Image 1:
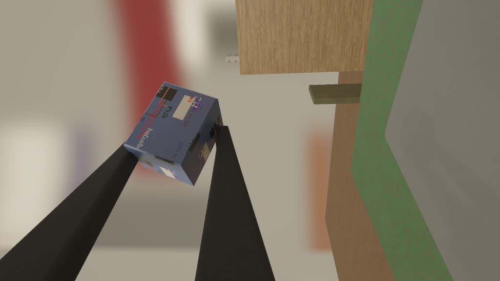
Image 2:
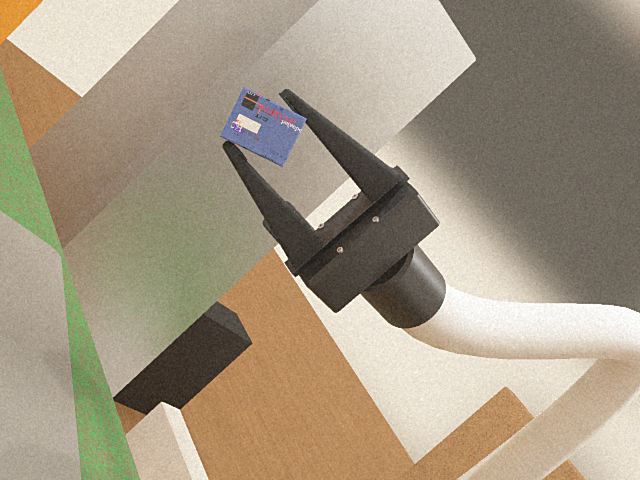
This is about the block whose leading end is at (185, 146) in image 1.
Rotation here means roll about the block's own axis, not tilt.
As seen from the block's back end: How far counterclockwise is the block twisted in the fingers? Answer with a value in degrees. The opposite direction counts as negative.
-22.7
